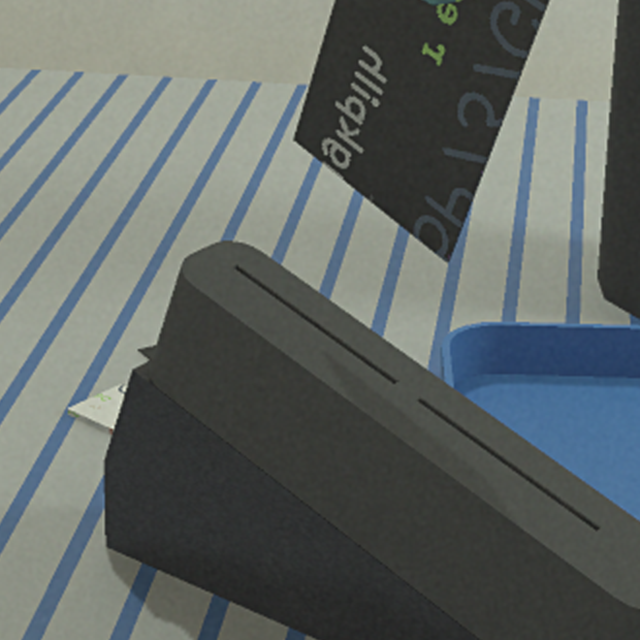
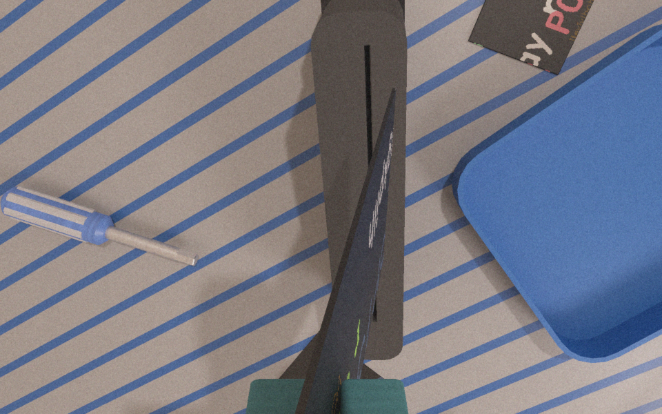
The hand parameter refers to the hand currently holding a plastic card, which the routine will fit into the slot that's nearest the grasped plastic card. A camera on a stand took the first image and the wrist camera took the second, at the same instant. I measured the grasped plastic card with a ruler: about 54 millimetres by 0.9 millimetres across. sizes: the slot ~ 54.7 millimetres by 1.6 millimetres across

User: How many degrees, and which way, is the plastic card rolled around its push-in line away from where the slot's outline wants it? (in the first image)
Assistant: 4° clockwise.
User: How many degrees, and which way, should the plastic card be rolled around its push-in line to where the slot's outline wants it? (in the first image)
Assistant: 4° counterclockwise.
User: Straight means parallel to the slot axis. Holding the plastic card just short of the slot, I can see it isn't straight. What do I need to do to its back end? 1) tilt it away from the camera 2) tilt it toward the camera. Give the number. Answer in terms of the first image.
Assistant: 1
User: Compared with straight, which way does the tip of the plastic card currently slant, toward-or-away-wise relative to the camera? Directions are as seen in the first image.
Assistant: Away from the camera
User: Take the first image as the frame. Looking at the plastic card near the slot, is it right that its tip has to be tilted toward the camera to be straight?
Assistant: Yes
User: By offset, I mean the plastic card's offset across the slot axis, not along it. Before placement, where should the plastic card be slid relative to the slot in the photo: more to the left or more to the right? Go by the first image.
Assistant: It should be slid more to the left.
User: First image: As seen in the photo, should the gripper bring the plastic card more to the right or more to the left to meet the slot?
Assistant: It should bring it more to the left.
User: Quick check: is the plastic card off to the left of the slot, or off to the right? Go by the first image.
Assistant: It's off to the right.
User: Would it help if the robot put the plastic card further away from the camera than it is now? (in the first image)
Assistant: No
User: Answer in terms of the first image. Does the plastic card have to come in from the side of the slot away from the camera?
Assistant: Yes
